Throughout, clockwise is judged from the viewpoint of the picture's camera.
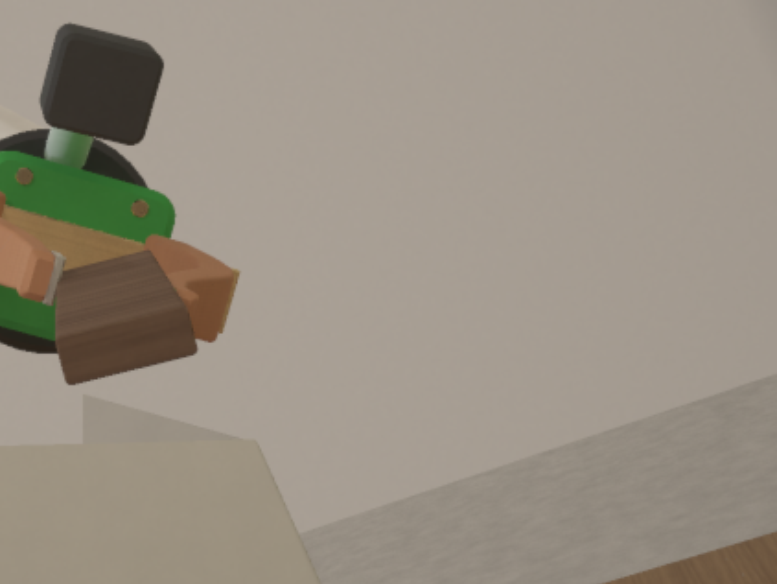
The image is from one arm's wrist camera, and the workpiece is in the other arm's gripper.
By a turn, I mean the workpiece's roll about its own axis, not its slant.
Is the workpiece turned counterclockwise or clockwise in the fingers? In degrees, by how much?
30° counterclockwise
